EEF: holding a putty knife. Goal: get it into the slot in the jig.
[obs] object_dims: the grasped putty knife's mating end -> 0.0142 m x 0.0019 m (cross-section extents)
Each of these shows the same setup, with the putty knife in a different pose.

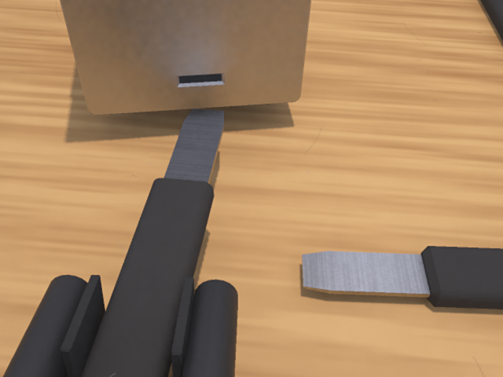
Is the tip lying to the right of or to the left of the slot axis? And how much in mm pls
1.4 mm right
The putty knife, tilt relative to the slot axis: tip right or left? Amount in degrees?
16° right
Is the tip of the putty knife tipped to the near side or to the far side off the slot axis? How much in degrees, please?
1° to the far side
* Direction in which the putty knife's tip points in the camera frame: [0.14, -0.72, 0.68]

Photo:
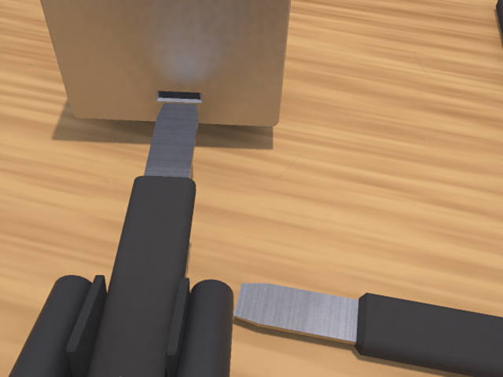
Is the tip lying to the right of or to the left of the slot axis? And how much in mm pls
1.0 mm right
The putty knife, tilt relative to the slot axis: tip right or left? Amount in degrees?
0°
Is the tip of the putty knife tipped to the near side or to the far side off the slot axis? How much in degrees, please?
0°
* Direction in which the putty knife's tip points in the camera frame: [0.03, -0.75, 0.66]

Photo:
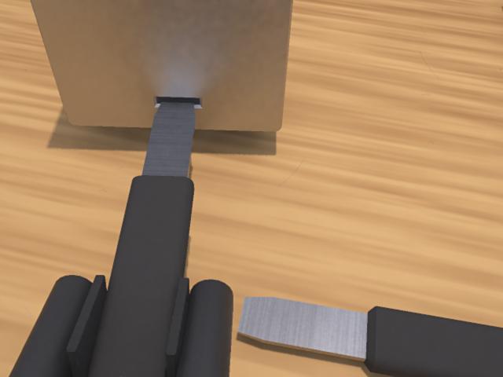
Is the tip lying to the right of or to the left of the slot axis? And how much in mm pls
0.0 mm
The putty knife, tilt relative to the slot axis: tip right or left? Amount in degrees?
0°
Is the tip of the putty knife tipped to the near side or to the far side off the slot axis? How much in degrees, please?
0°
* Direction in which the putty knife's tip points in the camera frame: [0.02, -0.75, 0.66]

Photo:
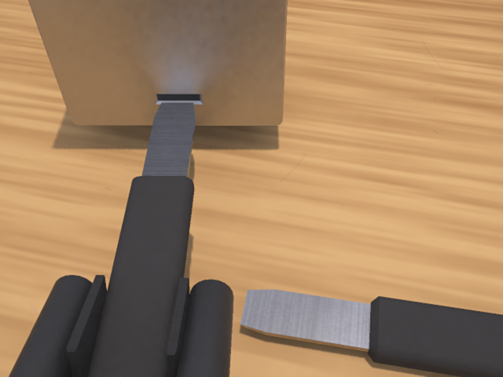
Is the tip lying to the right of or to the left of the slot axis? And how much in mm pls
0.1 mm right
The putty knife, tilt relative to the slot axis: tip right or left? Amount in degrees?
0°
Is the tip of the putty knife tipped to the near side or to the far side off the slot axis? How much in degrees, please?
0°
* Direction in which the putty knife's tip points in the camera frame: [0.02, -0.75, 0.66]

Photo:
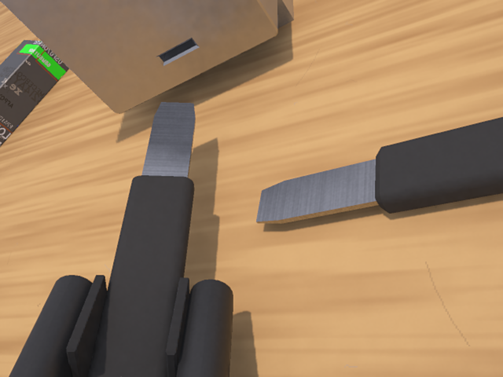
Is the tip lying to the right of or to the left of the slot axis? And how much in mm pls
3.6 mm right
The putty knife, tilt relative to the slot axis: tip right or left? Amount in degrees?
0°
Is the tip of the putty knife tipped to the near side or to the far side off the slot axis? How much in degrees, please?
0°
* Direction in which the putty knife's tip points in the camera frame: [0.02, -0.75, 0.66]
